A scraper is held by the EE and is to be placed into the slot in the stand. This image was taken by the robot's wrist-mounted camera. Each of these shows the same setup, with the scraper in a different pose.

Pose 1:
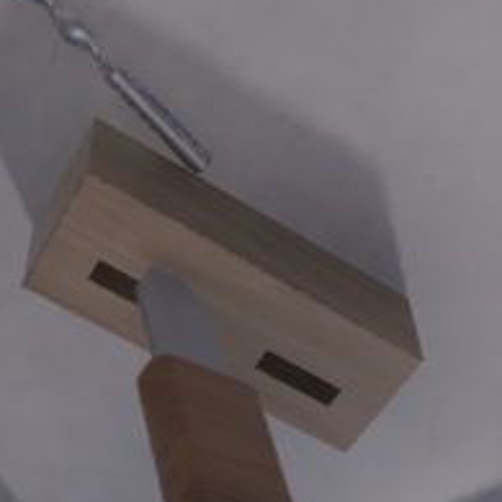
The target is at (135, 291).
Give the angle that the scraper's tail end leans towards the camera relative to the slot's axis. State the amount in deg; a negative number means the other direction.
-5.9
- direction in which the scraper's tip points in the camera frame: [-0.17, -0.73, 0.66]

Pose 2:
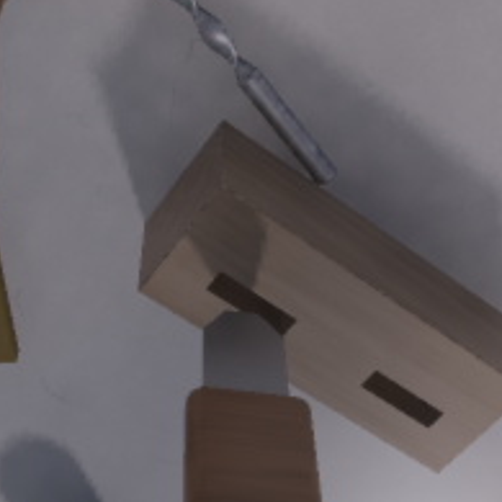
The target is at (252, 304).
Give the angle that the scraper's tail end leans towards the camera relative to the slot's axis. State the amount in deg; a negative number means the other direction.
3.8
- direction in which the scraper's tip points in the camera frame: [0.00, -0.66, 0.75]

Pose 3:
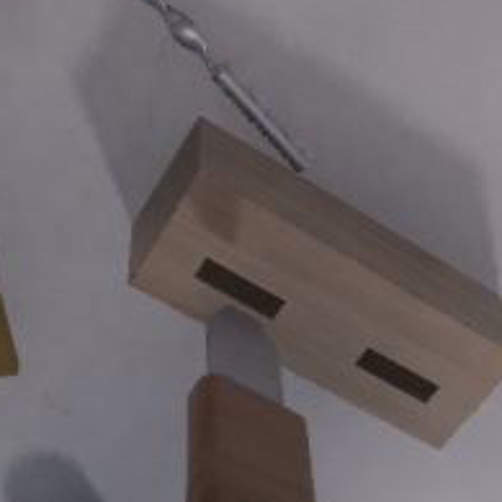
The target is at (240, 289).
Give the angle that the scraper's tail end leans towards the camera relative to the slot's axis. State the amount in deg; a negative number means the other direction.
0.0
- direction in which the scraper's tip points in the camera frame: [0.00, -0.66, 0.75]

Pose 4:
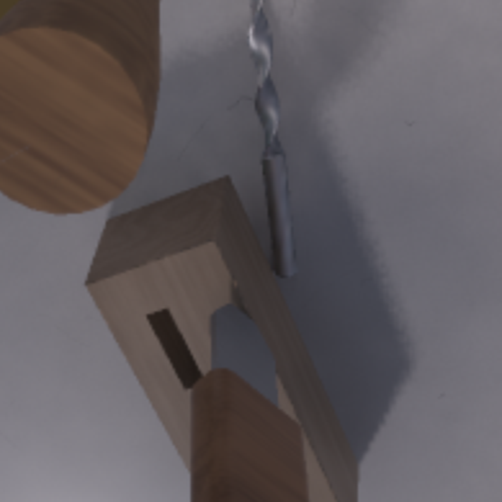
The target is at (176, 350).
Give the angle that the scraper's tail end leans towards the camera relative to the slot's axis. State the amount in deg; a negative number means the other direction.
3.5
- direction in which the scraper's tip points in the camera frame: [0.00, -0.66, 0.75]

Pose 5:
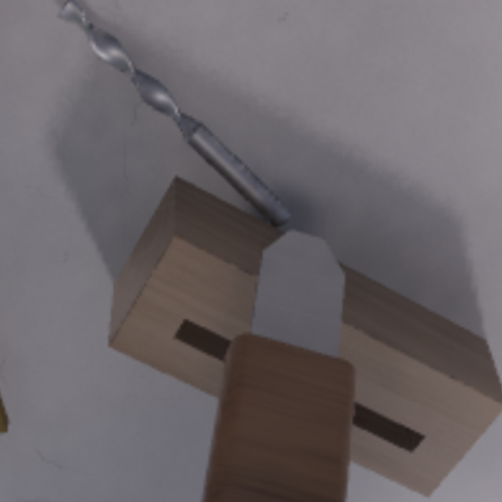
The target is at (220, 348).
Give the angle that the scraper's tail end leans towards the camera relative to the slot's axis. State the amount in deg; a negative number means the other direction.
-10.6
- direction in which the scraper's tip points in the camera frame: [0.13, -0.79, 0.60]

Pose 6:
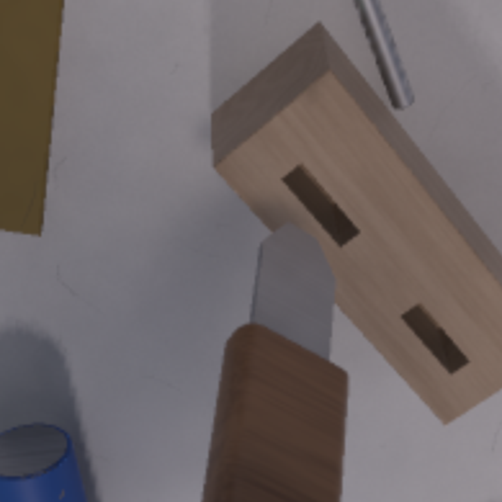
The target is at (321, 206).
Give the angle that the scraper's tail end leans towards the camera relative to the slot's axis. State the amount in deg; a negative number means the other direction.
-10.6
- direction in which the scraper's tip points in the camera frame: [0.12, -0.80, 0.59]

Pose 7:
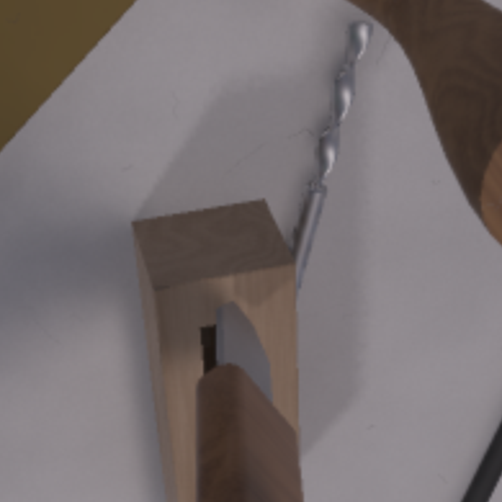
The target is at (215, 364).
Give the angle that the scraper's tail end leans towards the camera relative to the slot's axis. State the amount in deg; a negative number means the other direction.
6.6
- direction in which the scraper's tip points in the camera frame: [0.00, -0.66, 0.75]

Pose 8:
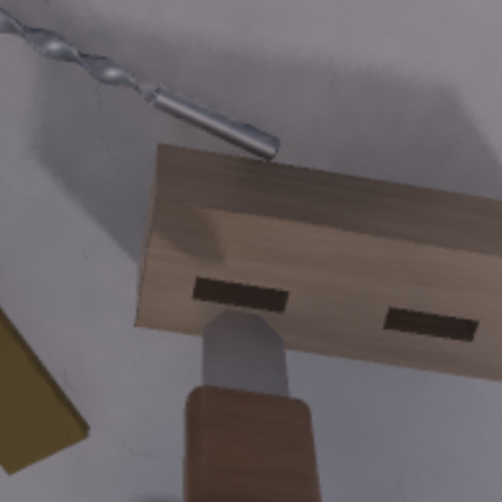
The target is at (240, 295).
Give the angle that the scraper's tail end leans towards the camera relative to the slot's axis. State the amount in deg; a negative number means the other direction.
0.0
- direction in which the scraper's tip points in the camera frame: [0.00, -0.66, 0.75]
